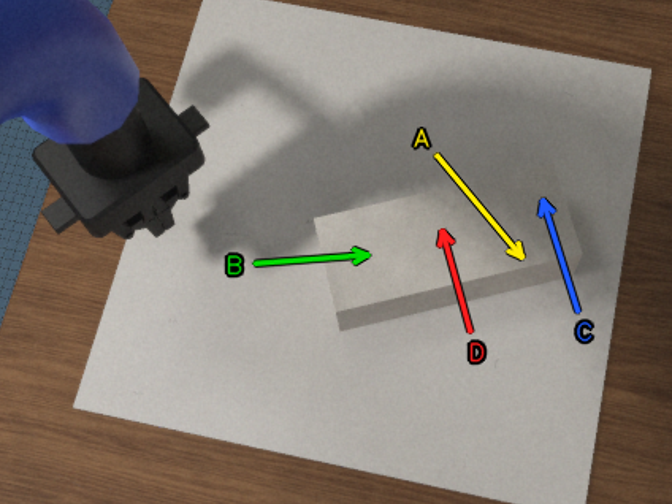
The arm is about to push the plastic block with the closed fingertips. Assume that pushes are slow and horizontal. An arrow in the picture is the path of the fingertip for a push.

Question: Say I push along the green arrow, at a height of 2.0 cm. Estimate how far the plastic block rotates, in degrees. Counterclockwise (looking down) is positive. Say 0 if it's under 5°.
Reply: 0
